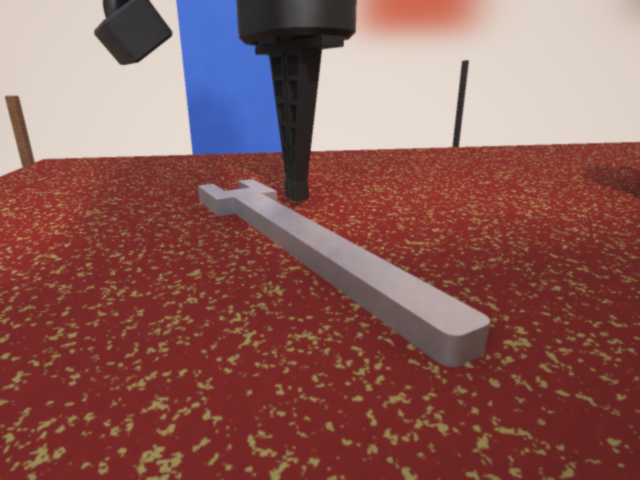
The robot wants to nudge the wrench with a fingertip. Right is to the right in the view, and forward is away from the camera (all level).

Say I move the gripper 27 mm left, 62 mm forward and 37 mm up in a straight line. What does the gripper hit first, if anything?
Nothing
